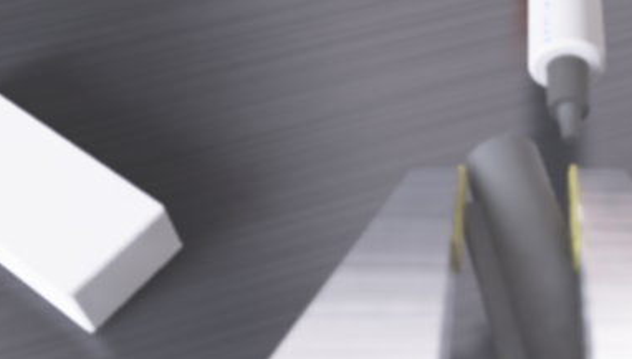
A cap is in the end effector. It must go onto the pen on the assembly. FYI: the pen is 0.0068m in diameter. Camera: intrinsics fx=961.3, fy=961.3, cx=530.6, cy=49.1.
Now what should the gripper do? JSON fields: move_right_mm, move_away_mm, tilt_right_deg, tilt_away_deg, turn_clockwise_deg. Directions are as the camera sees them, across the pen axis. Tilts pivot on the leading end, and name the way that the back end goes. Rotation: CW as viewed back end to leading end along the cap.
{"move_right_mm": 9.8, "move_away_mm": 2.5, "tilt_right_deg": -16, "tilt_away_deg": 1, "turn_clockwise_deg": 0}
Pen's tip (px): x=570, y=139
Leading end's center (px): x=500, y=159
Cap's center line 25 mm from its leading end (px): x=553, y=320
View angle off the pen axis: 53 degrees
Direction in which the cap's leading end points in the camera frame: [-0.28, -0.69, 0.66]
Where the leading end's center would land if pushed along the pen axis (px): x=501, y=129
